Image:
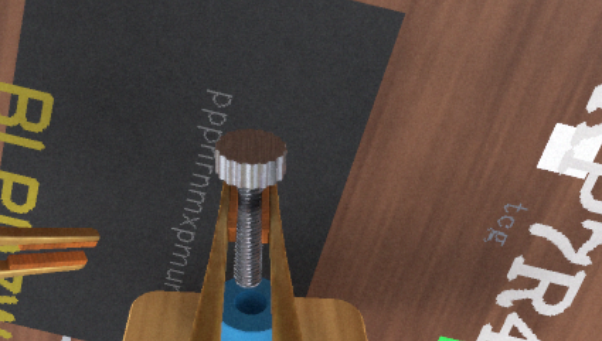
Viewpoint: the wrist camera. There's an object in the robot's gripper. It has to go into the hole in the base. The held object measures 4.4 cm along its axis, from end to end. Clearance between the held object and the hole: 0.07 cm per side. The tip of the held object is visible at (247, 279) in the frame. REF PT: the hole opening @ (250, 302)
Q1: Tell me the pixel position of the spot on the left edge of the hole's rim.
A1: (234, 301)

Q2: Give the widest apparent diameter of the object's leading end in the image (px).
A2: 26

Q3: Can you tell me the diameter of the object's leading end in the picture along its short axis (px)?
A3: 19

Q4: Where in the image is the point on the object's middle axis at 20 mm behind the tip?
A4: (249, 220)

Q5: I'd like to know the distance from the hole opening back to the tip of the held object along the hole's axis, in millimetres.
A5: 5.8

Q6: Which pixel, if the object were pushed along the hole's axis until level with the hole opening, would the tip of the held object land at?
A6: (247, 295)

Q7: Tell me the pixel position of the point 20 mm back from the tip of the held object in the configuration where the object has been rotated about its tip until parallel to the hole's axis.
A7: (249, 220)

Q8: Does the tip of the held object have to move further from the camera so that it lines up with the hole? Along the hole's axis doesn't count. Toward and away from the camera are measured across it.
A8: no

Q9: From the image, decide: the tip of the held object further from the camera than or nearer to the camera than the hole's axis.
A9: further

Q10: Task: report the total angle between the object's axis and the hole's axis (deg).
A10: 0
